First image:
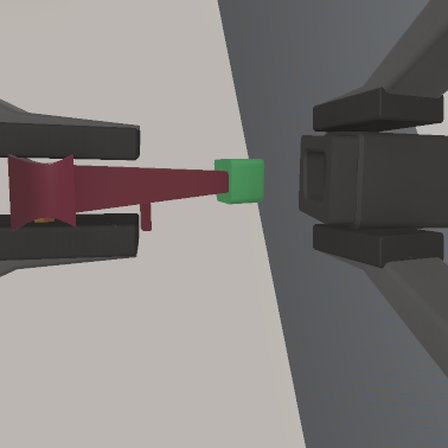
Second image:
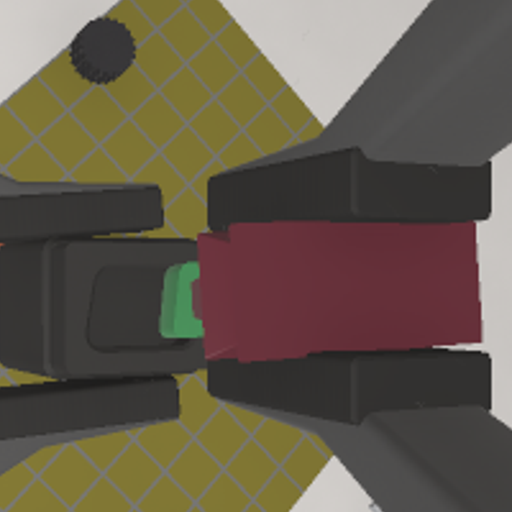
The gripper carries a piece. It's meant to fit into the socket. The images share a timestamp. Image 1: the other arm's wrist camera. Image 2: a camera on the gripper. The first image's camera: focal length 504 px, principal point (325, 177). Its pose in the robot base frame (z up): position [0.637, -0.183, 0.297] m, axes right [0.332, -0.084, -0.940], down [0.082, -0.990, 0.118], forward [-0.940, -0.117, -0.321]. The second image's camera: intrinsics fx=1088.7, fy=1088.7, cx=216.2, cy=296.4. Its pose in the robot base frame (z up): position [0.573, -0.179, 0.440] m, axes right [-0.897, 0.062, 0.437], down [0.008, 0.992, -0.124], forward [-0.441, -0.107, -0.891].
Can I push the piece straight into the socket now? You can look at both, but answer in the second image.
No. Swing the piece's tail end 8° away from the camera, pivoting on its leading end. Turn it 3° clockwise, as seen from its tail end. Shift the piece 1.8 mm down in the image and 5.2 mm toward the camera. Then guide it straight in.
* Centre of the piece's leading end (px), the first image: (254, 179)
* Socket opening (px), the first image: (313, 176)
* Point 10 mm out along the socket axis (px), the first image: (280, 175)
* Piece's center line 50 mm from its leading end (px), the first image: (63, 187)
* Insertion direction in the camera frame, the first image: [0.95, 0.01, 0.32]
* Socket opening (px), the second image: (143, 307)
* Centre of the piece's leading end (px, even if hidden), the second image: (207, 299)
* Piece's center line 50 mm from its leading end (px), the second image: (327, 288)
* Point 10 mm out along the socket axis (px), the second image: (165, 308)
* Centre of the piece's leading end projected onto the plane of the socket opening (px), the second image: (168, 298)
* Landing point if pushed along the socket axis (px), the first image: (308, 180)
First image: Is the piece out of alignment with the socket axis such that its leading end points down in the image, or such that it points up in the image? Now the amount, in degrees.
Up, 3°
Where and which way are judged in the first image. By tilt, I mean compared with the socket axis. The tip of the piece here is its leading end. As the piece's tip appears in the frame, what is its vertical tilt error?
Tip tilted up
